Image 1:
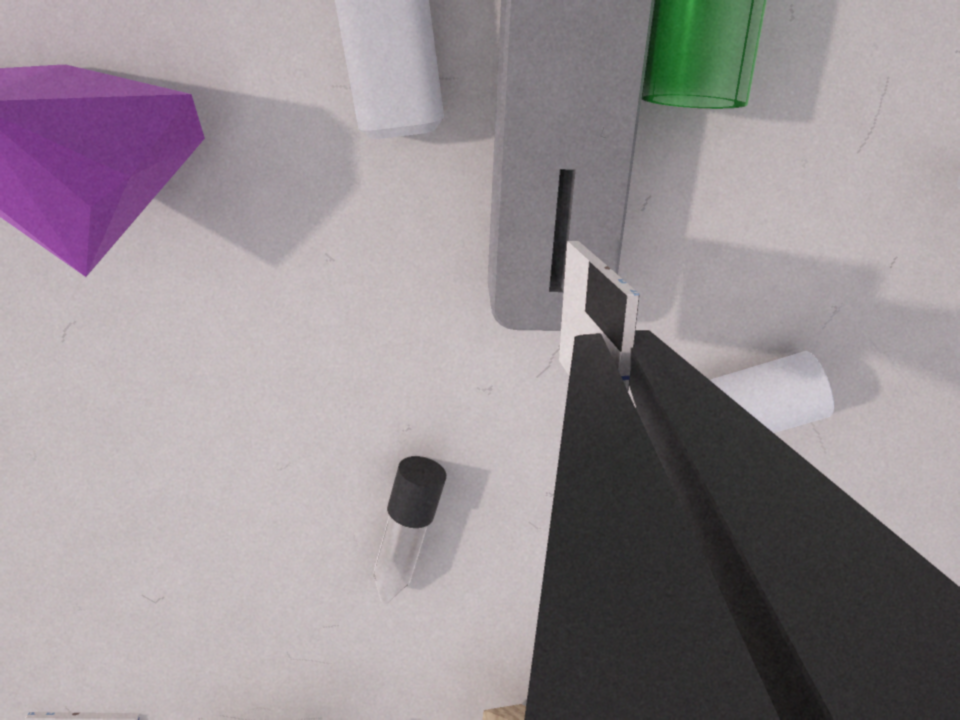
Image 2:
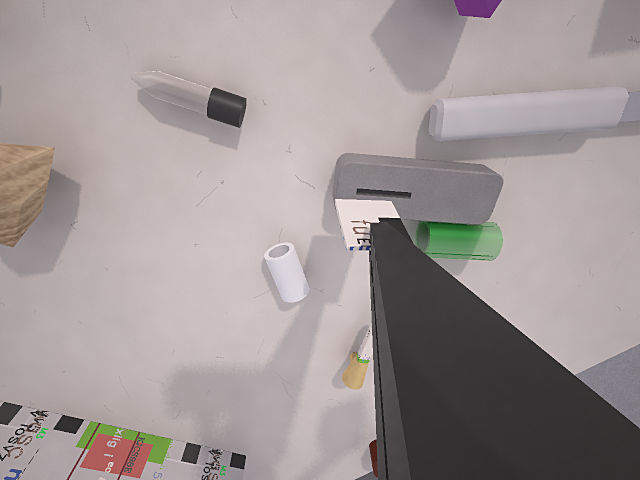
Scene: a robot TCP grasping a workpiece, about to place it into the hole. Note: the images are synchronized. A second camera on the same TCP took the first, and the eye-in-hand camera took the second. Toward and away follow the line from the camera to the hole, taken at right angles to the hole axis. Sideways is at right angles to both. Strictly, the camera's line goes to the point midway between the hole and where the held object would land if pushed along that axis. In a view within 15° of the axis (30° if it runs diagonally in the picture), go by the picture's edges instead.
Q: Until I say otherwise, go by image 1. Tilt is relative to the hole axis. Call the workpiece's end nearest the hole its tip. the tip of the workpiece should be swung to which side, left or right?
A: right

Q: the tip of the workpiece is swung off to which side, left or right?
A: left

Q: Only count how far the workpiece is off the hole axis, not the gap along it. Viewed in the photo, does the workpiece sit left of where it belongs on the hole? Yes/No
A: Yes

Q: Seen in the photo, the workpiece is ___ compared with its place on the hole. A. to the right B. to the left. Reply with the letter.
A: B

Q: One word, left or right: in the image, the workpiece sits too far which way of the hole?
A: left

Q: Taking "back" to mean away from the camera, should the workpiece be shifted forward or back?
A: forward

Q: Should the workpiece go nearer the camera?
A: Yes

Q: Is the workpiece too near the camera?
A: No

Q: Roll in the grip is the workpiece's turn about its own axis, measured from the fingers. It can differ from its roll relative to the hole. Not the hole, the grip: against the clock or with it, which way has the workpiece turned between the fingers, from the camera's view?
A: with

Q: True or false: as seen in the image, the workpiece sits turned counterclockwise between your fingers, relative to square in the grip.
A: False
